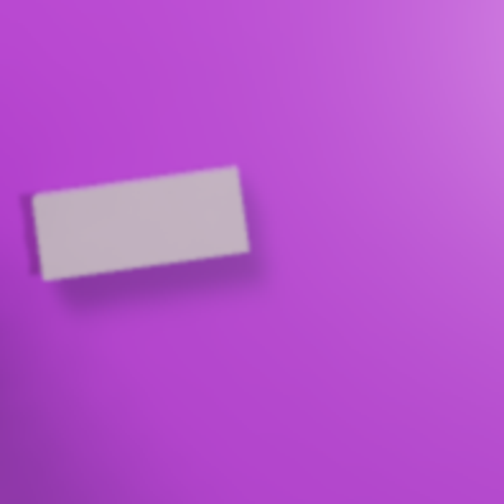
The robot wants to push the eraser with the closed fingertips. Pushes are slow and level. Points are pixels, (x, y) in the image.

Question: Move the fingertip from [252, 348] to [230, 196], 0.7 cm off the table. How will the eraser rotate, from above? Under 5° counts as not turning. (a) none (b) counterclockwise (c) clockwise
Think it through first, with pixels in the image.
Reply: In the image, it goes mostly up.
The center of mass is at [141, 221].
The push's line passes right of the center of mass.
Pushing up, right of the center of mass, turns it counterclockwise.
Answer: b
